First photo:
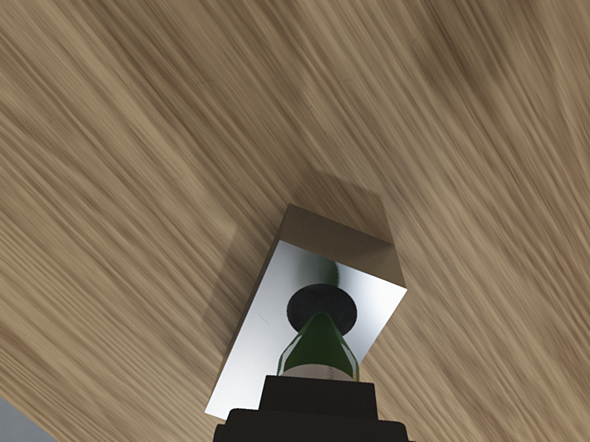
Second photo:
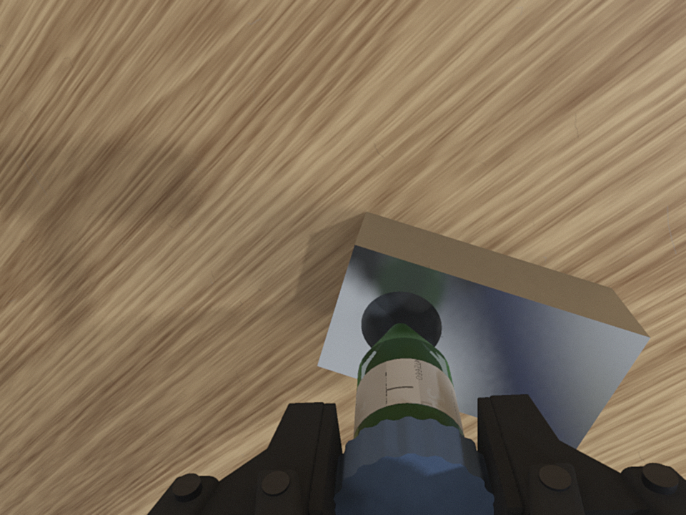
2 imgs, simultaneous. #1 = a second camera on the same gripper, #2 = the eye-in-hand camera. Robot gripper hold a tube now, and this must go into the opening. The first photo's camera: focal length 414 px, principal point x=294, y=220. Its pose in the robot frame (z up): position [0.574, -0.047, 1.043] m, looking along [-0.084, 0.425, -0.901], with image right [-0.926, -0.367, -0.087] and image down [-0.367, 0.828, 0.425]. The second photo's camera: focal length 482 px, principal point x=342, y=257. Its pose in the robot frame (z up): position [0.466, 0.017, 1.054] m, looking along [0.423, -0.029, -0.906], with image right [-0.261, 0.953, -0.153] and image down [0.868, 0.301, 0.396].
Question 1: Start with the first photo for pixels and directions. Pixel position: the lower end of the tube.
x=321, y=317
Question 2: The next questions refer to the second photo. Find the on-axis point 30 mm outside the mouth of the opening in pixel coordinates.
x=395, y=391
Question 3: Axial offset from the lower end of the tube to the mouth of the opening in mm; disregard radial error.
2.4 mm
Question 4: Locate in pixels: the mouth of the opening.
x=400, y=327
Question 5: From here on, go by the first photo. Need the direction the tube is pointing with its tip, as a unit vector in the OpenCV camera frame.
[0.10, -0.50, 0.86]
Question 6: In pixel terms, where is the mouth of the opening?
x=321, y=313
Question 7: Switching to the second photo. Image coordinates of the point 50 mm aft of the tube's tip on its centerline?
x=409, y=465
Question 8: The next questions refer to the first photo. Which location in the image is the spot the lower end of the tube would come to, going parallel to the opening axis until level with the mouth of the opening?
x=321, y=313
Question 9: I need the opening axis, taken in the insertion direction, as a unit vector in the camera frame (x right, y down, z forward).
[0.09, -0.42, 0.90]
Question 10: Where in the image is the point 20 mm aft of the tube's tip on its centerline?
x=318, y=364
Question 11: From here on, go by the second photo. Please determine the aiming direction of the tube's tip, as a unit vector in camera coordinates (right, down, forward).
[0.07, -0.40, 0.91]
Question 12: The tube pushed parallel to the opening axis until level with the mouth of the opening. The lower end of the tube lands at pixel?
x=400, y=327
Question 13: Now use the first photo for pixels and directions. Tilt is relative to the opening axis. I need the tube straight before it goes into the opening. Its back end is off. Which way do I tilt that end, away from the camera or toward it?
Toward the camera.
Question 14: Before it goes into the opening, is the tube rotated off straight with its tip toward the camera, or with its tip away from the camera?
It's rotated with its tip toward the camera.
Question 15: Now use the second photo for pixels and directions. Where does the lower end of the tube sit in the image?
x=400, y=331
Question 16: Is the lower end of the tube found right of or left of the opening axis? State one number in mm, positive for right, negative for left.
0.0
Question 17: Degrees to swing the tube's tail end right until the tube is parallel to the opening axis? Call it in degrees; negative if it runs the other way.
-5
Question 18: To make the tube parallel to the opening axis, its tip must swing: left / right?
right
